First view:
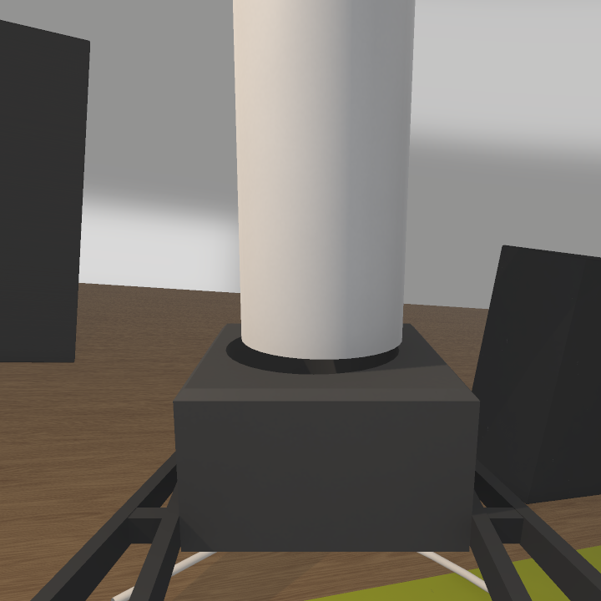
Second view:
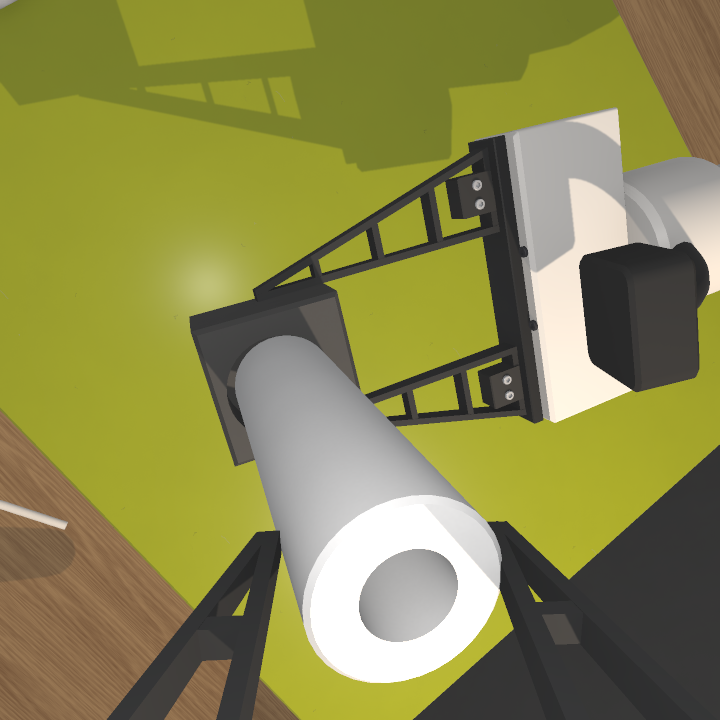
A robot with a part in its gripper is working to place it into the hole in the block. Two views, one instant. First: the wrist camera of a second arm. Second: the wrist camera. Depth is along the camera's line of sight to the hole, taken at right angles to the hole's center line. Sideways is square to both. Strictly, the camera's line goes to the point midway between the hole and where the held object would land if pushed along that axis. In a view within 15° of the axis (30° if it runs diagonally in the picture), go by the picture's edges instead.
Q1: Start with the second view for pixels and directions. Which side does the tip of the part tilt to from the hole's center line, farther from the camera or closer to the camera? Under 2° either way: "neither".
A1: neither

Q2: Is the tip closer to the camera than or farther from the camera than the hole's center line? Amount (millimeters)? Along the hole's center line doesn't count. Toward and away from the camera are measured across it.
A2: closer, 1.6 mm

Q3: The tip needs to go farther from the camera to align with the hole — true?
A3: yes

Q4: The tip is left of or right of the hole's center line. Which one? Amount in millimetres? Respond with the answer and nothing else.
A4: right, 2.0 mm

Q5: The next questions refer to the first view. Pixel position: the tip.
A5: (321, 335)

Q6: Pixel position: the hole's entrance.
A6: (312, 346)

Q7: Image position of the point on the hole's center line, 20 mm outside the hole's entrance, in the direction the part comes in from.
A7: (312, 260)

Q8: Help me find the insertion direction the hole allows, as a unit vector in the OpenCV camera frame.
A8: [0.00, 0.98, 0.20]

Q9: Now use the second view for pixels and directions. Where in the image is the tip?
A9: (285, 384)

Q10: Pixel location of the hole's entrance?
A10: (281, 388)

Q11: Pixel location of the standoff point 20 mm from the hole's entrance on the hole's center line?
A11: (290, 404)

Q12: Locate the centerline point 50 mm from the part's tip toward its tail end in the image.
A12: (313, 432)

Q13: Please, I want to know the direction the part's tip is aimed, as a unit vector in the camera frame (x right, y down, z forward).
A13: [-0.29, -0.25, 0.92]

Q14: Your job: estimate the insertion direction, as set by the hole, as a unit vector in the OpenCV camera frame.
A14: [-0.29, -0.25, 0.92]

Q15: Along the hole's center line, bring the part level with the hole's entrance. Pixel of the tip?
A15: (284, 381)

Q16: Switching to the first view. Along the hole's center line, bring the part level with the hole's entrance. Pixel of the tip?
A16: (321, 348)
